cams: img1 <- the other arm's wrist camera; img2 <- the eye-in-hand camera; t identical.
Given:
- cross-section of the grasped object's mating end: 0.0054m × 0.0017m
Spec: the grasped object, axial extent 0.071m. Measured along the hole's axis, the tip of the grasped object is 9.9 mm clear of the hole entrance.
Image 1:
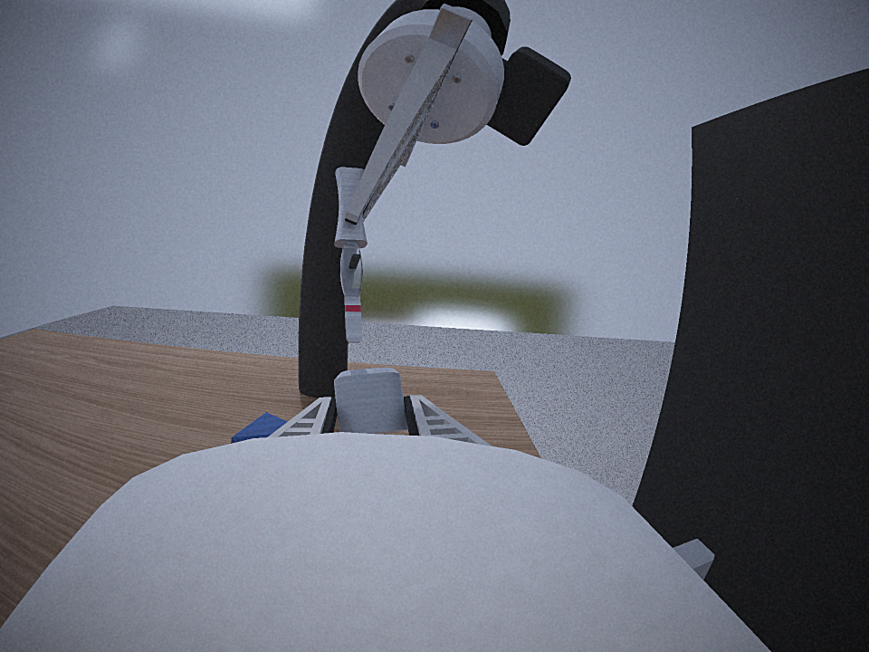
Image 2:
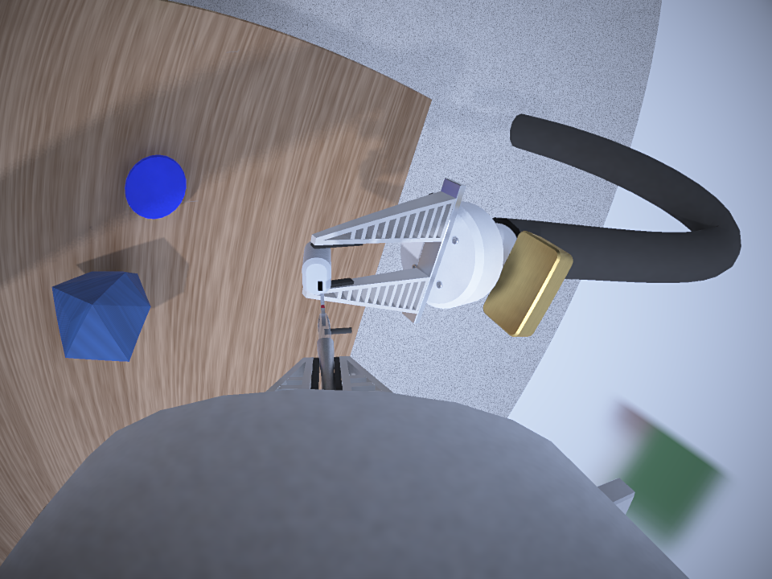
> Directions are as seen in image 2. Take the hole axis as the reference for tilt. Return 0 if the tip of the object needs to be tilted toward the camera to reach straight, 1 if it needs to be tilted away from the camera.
0
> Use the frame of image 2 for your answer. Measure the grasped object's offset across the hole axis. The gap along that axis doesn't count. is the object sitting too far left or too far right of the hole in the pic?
too far right
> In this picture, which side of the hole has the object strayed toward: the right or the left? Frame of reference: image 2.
It has strayed toward the right.
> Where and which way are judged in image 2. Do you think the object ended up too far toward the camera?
Yes
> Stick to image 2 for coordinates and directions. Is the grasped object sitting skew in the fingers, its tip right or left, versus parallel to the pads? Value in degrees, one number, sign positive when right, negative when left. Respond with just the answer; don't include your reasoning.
-2
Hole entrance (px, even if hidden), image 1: [355, 371]
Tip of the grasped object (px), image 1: [354, 342]
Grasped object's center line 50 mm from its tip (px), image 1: [350, 214]
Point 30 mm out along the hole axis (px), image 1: [347, 289]
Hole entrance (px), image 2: [320, 286]
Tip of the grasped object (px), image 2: [322, 296]
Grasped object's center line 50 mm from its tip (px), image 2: [327, 372]
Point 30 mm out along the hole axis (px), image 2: [319, 325]
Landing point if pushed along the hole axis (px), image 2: [322, 285]
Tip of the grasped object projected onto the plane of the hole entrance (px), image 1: [357, 370]
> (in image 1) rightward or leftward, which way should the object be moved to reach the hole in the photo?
leftward
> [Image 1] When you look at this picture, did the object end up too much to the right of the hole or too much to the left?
right
